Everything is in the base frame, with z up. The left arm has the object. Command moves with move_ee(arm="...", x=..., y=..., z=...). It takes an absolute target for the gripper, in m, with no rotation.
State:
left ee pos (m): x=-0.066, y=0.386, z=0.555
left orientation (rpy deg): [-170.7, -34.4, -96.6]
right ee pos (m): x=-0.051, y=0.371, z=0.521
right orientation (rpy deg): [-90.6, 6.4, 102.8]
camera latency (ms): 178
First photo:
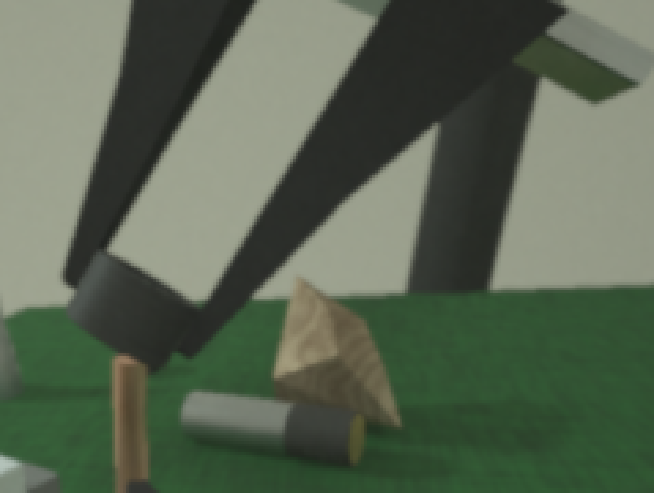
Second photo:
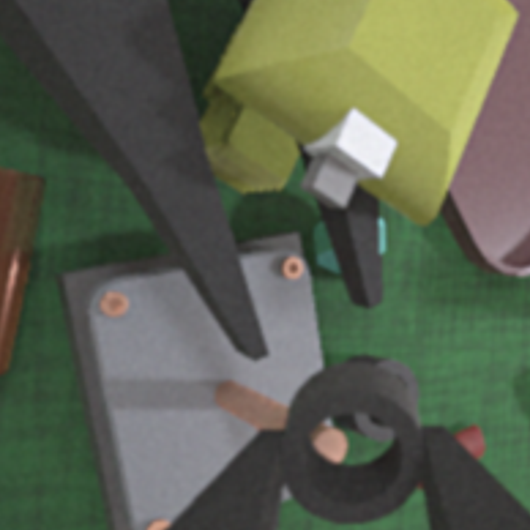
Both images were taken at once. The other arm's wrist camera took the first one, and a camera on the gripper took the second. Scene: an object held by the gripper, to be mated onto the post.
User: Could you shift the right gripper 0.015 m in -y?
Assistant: move_ee(arm="right", x=-0.051, y=0.356, z=0.521)
